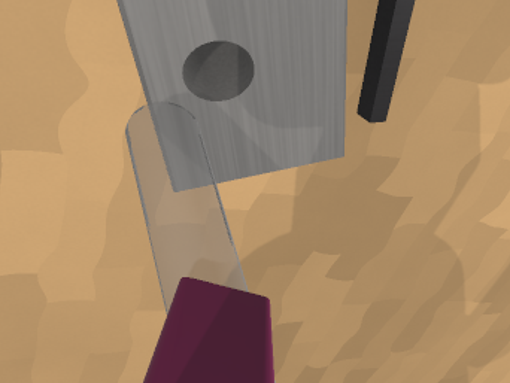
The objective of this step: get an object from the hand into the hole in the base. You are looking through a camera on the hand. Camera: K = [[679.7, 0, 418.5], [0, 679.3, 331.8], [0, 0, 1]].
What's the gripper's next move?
Shift the object 9 mm right and 1 mm away from the camera. Then slide it straight in.
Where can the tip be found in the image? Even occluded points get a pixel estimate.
[161, 127]
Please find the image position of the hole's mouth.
[219, 72]
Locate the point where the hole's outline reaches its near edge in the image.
[210, 41]
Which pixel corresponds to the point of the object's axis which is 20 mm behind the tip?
[193, 247]
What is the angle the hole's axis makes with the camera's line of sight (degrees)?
39°
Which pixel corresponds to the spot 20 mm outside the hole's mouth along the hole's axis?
[258, 175]
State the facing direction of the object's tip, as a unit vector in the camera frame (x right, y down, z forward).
[-0.35, -0.83, 0.43]
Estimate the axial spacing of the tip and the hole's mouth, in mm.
9 mm
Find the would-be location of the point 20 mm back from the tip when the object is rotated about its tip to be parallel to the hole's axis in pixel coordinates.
[197, 244]
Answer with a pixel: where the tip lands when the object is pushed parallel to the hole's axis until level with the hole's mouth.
[148, 83]
